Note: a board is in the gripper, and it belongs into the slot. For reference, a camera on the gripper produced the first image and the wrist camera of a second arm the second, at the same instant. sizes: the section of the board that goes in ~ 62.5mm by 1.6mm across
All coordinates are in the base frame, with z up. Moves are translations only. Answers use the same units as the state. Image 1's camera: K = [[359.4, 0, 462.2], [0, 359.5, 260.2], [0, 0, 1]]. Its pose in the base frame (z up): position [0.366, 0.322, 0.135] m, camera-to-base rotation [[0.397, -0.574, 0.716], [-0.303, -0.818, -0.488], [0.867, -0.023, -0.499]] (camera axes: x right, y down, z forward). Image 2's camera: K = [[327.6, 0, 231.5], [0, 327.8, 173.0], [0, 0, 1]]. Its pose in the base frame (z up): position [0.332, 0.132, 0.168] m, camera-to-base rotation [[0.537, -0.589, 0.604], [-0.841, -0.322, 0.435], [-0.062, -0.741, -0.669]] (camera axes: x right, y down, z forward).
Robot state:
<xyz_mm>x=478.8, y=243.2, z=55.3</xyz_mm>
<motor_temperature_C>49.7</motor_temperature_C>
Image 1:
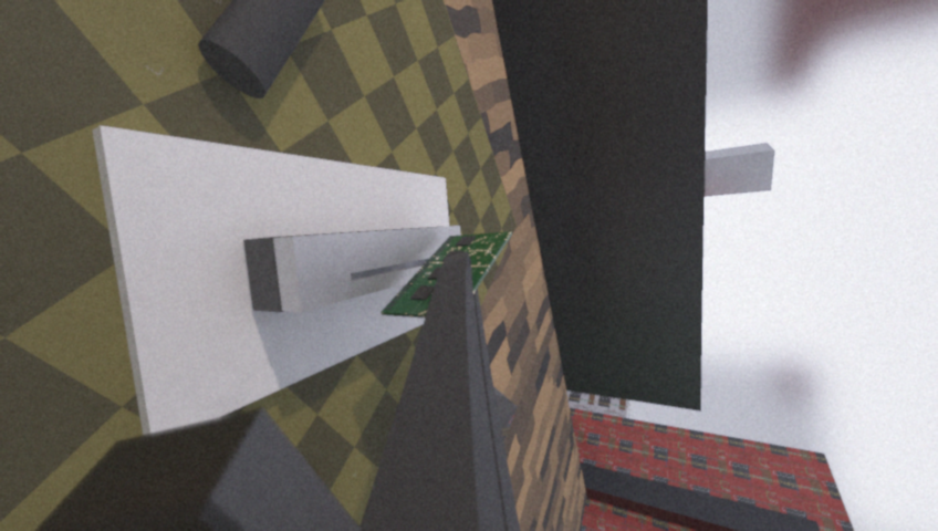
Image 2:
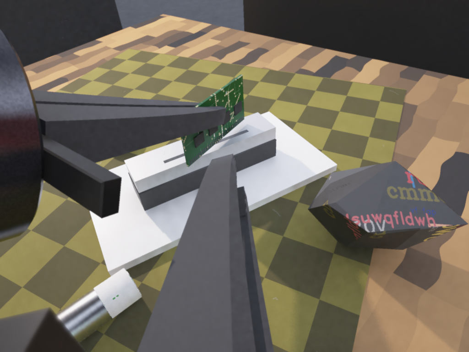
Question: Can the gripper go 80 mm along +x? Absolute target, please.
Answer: x=558.8, y=243.2, z=55.3

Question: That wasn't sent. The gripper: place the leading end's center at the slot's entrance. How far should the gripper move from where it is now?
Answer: x=-4.7, y=5.6, z=-2.8

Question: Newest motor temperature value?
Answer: 49.7 C
